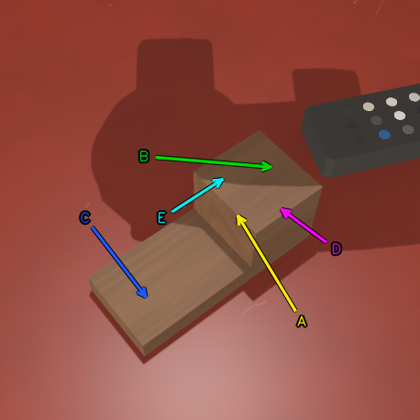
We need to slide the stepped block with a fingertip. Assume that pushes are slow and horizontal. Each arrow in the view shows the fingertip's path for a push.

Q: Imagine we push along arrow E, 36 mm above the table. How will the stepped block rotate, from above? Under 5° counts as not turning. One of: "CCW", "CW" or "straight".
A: CW
